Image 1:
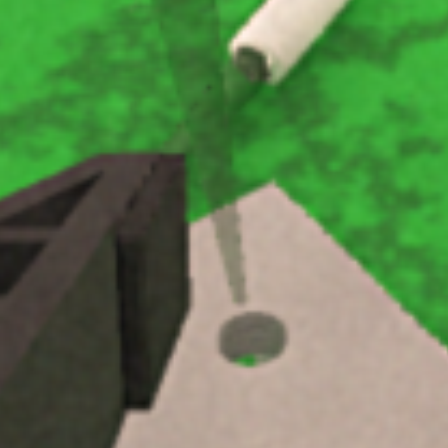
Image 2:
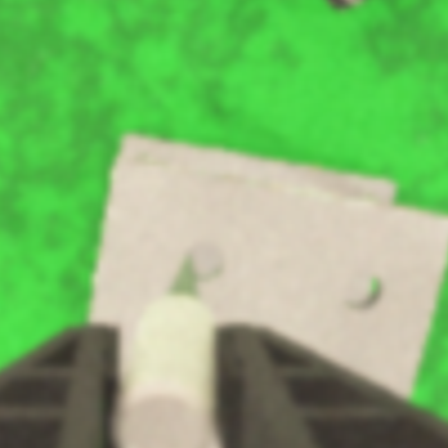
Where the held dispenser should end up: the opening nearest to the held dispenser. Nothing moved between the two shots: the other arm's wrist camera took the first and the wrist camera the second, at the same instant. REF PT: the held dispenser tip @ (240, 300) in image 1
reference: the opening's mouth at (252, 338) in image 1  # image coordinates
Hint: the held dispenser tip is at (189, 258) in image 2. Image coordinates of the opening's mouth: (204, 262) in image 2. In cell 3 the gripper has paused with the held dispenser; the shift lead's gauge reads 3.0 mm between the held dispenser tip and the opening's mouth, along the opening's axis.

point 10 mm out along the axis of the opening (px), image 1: (243, 276)
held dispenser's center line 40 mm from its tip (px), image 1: (185, 4)
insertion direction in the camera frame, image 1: [0.01, 0.68, 0.73]
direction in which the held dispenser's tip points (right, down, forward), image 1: [0.06, 0.71, 0.70]
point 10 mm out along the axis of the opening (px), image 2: (206, 272)
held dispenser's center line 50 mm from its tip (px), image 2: (179, 322)
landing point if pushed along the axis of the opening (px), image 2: (188, 255)
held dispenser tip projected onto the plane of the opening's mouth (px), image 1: (242, 318)
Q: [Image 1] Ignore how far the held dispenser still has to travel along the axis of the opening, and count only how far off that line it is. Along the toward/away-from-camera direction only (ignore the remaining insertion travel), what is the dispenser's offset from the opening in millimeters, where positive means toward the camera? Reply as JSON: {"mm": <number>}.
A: {"mm": -3.0}
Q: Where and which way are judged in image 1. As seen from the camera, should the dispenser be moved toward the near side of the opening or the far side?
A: near
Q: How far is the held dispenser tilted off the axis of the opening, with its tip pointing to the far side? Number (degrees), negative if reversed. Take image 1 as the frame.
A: -3
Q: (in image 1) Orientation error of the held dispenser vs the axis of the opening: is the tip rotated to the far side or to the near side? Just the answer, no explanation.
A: near side
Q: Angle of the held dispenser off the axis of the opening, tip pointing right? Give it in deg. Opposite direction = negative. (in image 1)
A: +2
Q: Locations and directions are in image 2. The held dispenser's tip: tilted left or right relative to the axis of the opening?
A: right
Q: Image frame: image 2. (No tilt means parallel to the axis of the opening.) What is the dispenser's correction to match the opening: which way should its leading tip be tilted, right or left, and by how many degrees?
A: Left, 3 degrees
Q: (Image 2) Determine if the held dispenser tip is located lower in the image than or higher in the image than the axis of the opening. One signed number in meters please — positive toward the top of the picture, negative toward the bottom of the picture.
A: +0.0013
